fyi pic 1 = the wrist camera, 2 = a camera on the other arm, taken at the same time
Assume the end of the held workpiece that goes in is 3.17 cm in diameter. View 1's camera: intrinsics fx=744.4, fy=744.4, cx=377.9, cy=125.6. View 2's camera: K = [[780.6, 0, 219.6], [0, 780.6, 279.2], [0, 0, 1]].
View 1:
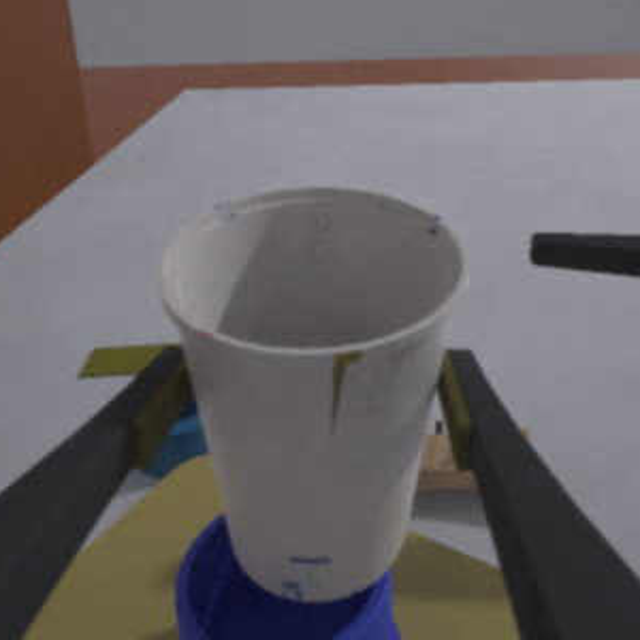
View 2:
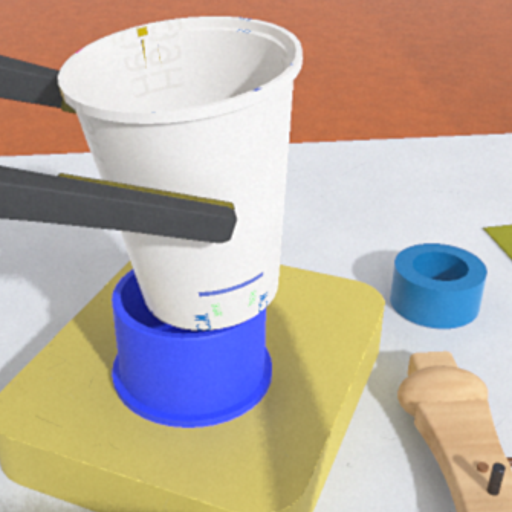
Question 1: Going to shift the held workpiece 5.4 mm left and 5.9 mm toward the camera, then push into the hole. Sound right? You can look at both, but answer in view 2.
No. That move goes the wrong way. Tilt the held workpiece's upper end 5° right and 3° away from the camera, pivoting on its lower end. Shift the held workpiece 5.4 mm left and 5.9 mm away from the camera. Then push it straight in.
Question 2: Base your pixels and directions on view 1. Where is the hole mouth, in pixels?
(283,566)
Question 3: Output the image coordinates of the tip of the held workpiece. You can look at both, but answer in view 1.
(319,517)
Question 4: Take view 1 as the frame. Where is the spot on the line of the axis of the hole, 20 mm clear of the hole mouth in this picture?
(275,473)
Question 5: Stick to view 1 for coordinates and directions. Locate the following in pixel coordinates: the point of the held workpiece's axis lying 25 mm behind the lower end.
(318,410)
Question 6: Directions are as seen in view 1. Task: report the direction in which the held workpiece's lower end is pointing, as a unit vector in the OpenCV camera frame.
[-0.02, 0.93, 0.37]
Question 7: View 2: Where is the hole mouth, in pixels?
(189,292)
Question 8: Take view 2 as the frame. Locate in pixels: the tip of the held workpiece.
(211,285)
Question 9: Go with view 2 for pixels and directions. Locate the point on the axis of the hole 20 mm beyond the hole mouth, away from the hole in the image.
(185,221)
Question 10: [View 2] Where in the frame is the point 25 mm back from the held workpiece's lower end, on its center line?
(198,194)
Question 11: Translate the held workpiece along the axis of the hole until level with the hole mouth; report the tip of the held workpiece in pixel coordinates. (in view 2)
(211,305)
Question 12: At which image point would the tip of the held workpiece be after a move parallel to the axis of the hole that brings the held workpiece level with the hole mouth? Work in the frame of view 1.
(321,542)
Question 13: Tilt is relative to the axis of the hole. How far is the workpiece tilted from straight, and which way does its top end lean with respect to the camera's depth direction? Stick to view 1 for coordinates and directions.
6 degrees, top end toward the camera
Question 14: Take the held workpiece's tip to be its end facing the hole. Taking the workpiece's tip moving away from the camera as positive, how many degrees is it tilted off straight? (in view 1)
6°
